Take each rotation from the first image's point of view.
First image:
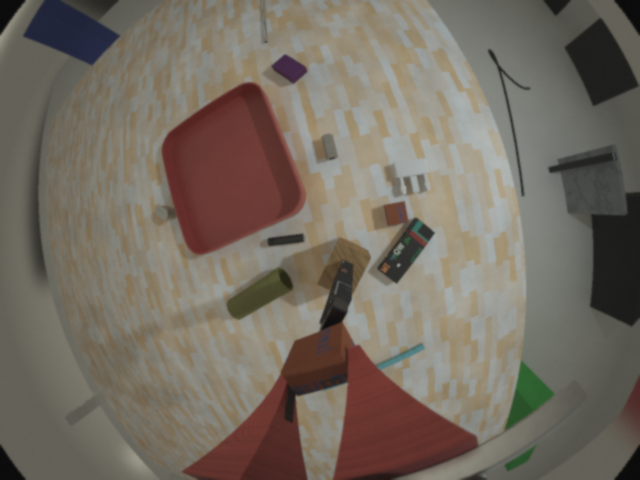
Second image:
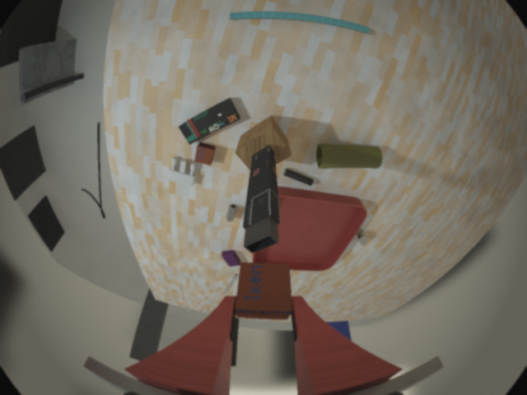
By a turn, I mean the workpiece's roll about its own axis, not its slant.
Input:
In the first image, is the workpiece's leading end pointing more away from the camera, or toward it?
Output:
away
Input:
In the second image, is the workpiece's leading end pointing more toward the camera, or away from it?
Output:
away
